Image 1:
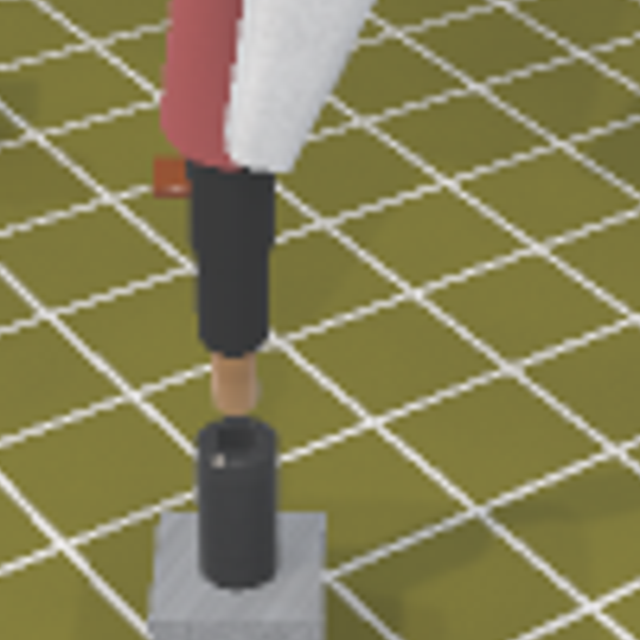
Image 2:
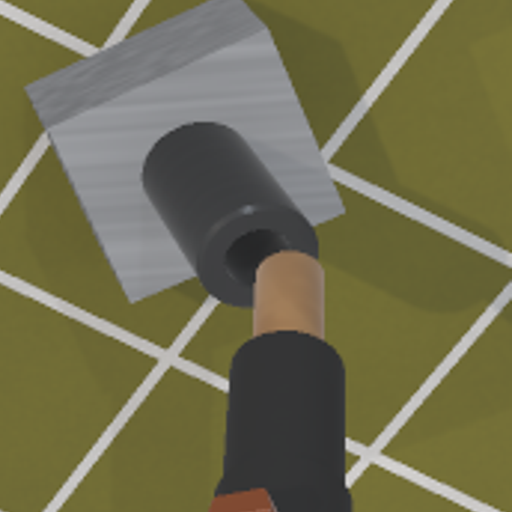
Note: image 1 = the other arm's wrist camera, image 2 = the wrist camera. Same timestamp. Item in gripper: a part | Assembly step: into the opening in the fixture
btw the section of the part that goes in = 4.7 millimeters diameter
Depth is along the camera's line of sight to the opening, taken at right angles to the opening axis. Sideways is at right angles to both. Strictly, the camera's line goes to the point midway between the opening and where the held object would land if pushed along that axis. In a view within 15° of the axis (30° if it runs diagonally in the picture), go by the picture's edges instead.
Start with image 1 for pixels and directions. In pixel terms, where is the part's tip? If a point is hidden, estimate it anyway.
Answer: (235, 398)
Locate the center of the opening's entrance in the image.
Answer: (236, 438)
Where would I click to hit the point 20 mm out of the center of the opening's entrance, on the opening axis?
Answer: (233, 280)
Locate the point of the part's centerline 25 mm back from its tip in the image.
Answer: (232, 248)
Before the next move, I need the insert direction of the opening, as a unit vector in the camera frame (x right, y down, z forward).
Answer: [-0.08, 0.82, 0.57]
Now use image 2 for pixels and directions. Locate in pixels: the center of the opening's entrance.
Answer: (258, 258)
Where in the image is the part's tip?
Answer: (290, 275)
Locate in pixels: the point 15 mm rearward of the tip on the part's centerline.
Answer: (286, 396)
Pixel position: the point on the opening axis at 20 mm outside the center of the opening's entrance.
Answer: (346, 384)
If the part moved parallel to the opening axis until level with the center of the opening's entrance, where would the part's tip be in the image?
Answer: (272, 251)
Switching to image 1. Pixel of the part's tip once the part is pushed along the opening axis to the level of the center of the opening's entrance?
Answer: (236, 432)
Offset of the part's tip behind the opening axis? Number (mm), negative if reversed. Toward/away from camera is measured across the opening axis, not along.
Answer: 1
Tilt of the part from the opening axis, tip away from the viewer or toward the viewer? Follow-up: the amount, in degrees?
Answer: 19° away
